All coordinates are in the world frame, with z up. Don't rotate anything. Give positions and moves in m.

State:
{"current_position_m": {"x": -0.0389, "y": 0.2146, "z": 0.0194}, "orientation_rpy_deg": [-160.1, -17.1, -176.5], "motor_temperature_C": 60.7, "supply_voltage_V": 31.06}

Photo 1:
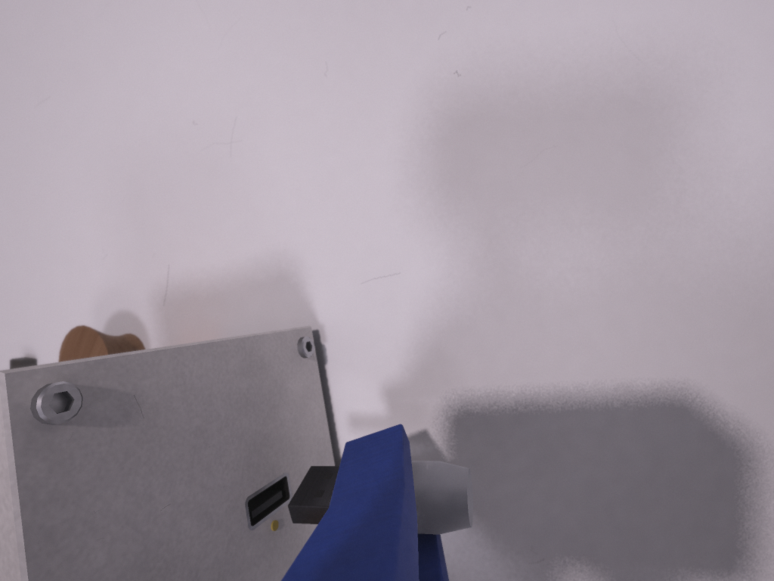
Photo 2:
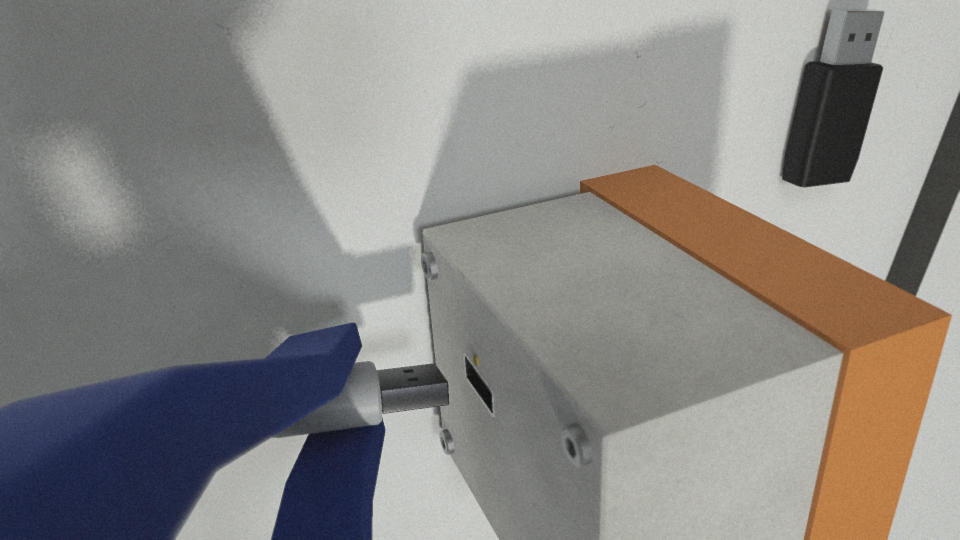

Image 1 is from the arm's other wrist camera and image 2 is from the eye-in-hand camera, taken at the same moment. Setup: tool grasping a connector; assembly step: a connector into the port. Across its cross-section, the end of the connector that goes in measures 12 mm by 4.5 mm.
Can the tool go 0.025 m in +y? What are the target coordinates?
{"x": -0.0389, "y": 0.2396, "z": 0.0194}
